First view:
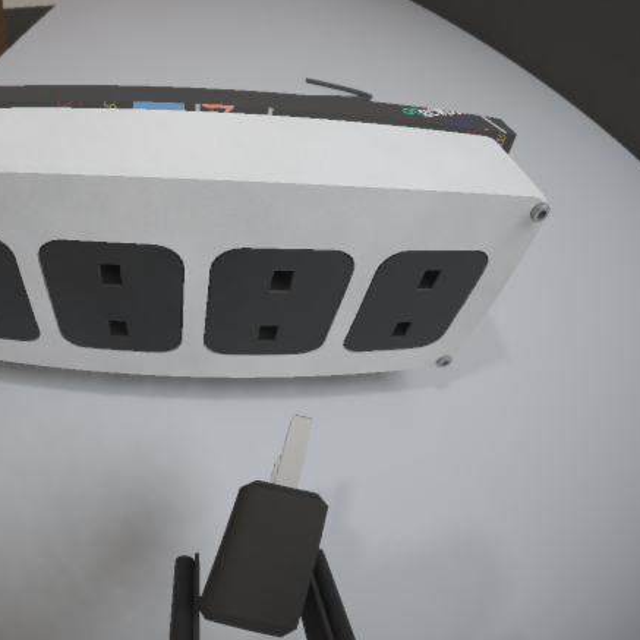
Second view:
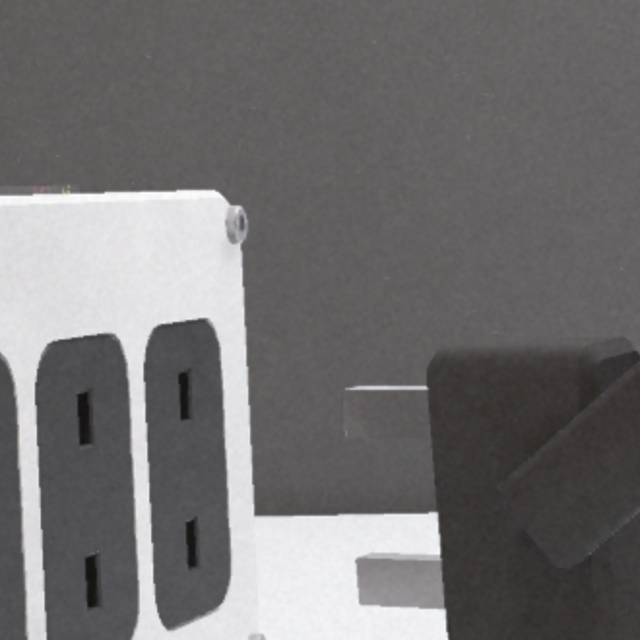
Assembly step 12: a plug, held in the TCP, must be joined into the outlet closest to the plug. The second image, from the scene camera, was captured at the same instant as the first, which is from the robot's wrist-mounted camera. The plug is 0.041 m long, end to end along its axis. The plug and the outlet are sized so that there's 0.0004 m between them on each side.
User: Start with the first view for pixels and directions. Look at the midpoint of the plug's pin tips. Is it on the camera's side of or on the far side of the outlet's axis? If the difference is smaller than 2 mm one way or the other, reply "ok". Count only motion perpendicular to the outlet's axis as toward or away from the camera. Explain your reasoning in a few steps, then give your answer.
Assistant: The first view: leading end at (292, 443), outlet at (274, 310)
The second view: leading end at (356, 495), outlet at (89, 500)
Let g be the gap along the axis, d the offset away from the first view's camera, and s the offset to the right in the first view
s ≈ 0.0 mm
In the first view it looks 29.5 mm out along the axis: 0.79 g + 0.62 d = 29.5
In the second view it looks 0.0 mm across the axis (down is positive): 0.94 d - 0.35 s = 0.0
Solving: g = 37.3 mm, d = 0.0 mm
Final answer: ok

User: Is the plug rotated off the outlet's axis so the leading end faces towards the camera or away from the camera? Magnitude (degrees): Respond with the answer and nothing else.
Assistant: away, 5°

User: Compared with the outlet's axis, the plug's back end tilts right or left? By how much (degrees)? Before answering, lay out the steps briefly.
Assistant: Leading end at (292, 443)
30 mm back along its center line: (254, 575)
If it were straight, that would be at (306, 579)
The difference has a component of 51.4 px left
At about 5.48 px/mm, that's 51.4 / 5.48 = 9.4 mm
Its back end leans asin(9.4 / 30) = 18° that way, so its leading end points right
Final answer: left, 18°
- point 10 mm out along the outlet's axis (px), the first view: (278, 341)
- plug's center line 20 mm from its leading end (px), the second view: (485, 498)
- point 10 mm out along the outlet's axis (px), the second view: (159, 499)
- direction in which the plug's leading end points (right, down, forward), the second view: [-0.80, 0.06, 0.59]
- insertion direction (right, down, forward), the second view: [-0.95, 0.06, 0.30]
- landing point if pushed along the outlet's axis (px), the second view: (89, 500)
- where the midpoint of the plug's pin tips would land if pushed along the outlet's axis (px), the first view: (274, 310)

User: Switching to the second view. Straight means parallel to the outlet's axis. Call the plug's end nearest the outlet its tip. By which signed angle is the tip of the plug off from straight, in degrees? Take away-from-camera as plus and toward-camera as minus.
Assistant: +19°
